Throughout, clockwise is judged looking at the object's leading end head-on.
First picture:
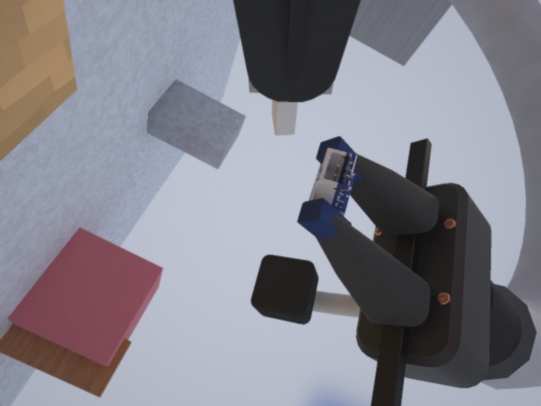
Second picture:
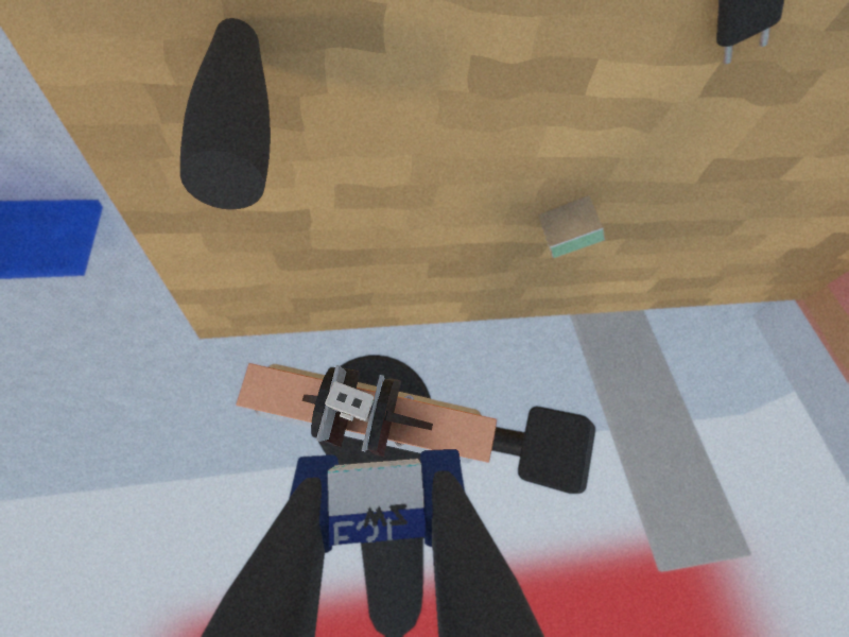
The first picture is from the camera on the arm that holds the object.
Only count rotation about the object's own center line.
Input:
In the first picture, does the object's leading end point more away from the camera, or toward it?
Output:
away

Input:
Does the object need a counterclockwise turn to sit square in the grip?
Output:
yes

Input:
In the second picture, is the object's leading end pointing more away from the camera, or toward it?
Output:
toward
